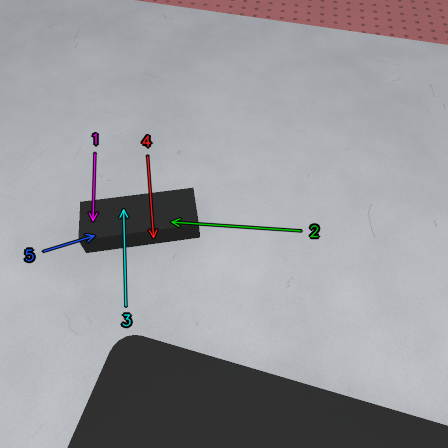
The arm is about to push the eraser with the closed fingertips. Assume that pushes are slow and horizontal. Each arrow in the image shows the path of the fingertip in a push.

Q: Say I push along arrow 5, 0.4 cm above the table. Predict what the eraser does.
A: It slides along with almost no turn.
